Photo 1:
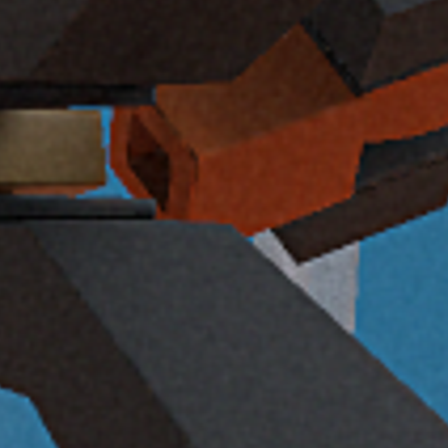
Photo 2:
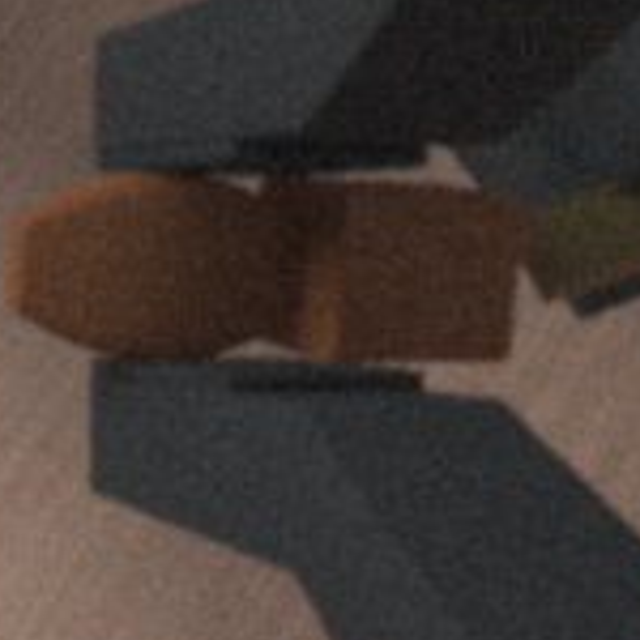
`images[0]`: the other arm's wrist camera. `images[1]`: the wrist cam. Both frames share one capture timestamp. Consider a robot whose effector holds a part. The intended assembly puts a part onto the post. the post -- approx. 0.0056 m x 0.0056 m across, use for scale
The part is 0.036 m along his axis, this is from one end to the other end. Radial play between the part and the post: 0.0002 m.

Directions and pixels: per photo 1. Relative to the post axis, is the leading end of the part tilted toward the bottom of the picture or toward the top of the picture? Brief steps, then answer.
Leading end at [148, 162]
10 mm back along its center line: [263, 119]
If it were straight, that would be at [259, 161]
The difference has a component of 42.2 px toward the top of the picture
At about 13.14 px/mm, that's 42.2 / 13.14 = 3.2 mm
Its back end leans asin(3.2 / 10) = 19° that way, so its leading end points toward the bottom of the picture
=> Down

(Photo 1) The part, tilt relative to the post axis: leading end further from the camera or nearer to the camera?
Further

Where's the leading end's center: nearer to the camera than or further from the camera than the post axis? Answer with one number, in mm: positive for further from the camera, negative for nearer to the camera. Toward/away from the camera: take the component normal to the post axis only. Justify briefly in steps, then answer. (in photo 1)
Photo 1: leading end at [148, 162], post at [84, 154]
Photo 2: leading end at [471, 269], post at [538, 258]
Let g be the gap along the axis, d the offset away from photo 1's camera, and s the offset downward in photo 1
s ≈ 0.6 mm
In photo 1 it looks 4.7 mm out along the axis: 0.85 g - 0.52 d = 4.7
In photo 2 it looks -0.9 mm across the axis (down is positive): 0.87 d + 0.49 s = -0.9
Solving: g = 4.7 mm, d = -1.4 mm
=> -1.4

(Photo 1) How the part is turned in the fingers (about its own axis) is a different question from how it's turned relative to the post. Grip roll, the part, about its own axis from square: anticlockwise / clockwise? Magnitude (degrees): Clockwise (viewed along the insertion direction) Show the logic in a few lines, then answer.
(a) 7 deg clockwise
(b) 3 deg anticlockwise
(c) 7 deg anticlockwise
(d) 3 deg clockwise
Across its leading end, its midline runs from [109, 111] to [189, 215]
Square in the fingers, that would run from [110, 104] to [188, 222]
So it's rolled about 7° clockwise
=> a
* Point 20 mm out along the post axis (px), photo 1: [304, 154]
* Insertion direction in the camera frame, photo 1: [-0.90, 0.00, -0.43]
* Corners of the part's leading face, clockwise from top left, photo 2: [432, 180], [528, 197], [512, 364], [418, 336]
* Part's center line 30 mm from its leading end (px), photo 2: [98, 264]
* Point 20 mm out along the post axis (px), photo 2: [293, 345]
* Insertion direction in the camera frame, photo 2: [0.91, -0.31, 0.27]
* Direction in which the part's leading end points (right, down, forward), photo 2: [0.90, 0.01, 0.44]
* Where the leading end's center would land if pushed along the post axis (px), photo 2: [528, 250]
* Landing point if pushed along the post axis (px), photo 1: [93, 162]
